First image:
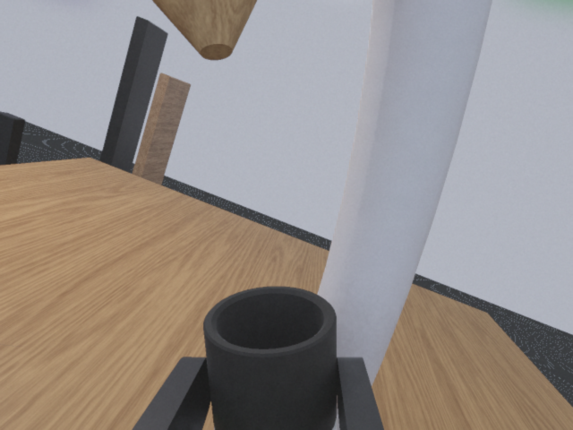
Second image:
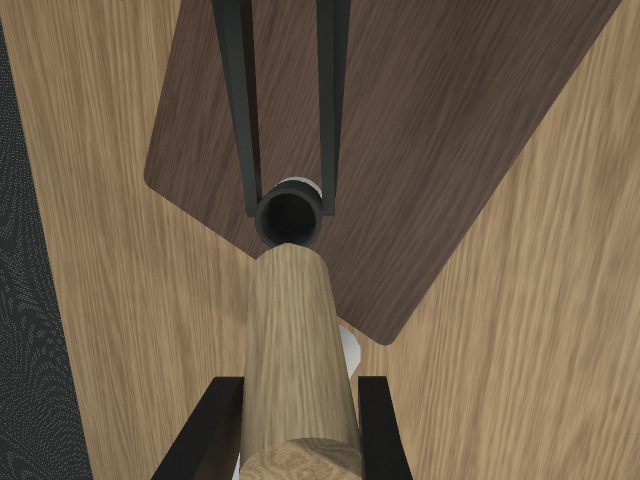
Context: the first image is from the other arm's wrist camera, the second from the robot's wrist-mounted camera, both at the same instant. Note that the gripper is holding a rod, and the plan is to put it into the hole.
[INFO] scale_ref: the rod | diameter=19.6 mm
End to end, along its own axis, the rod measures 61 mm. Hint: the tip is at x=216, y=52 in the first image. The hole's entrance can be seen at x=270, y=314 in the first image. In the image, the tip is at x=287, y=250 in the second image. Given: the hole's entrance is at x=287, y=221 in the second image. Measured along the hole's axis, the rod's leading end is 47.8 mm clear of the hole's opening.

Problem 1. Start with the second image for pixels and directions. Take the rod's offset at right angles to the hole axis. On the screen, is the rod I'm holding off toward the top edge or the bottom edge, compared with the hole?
top
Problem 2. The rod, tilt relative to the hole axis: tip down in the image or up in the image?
Up
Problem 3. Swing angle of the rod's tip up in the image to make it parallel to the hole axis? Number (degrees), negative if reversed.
-18.5
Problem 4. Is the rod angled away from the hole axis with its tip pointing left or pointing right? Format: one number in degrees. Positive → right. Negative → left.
-8.6
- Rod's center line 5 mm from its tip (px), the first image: x=211, y=22
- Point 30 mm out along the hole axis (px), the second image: x=276, y=241
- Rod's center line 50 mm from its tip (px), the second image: x=298, y=412
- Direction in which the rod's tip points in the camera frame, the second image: [-0.10, -0.55, 0.83]
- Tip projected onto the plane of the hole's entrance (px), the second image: x=303, y=214
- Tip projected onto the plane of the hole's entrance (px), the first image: x=237, y=320
